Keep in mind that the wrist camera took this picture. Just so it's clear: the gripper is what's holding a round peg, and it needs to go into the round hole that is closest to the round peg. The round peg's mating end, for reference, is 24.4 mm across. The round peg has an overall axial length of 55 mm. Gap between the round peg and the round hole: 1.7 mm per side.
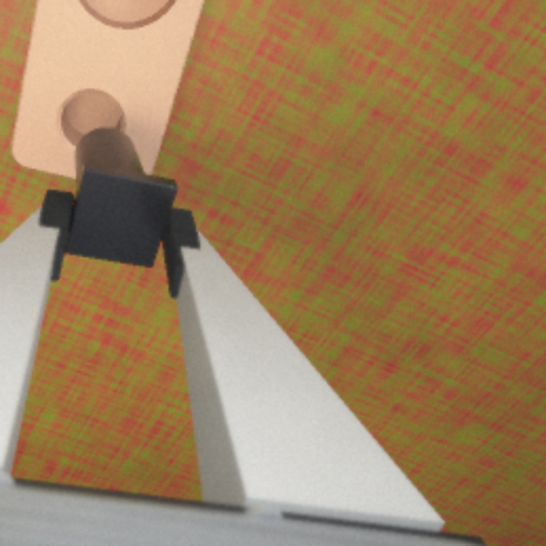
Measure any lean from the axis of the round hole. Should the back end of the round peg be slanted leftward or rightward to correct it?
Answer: It should be slanted leftward.
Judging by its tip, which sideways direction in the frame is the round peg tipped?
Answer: Left
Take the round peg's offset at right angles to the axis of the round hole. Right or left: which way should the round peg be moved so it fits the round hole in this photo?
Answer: left
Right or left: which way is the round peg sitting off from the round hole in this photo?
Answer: right
